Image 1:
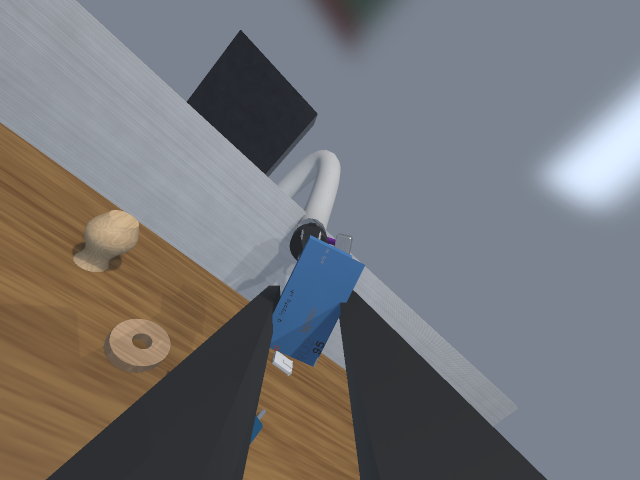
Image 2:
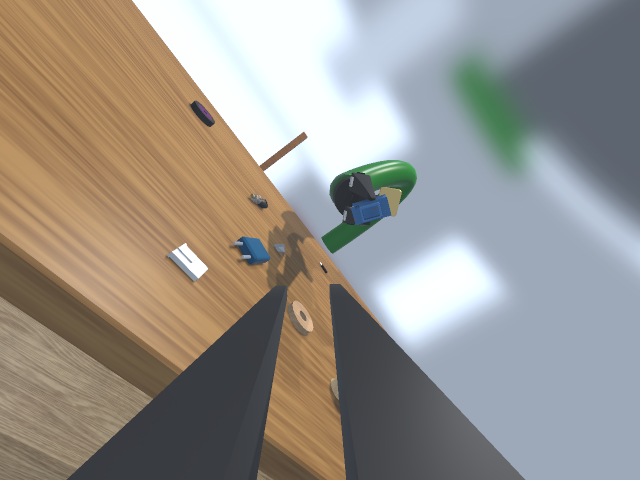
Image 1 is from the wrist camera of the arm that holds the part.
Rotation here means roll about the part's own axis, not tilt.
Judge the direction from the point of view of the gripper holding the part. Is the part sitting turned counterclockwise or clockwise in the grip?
clockwise
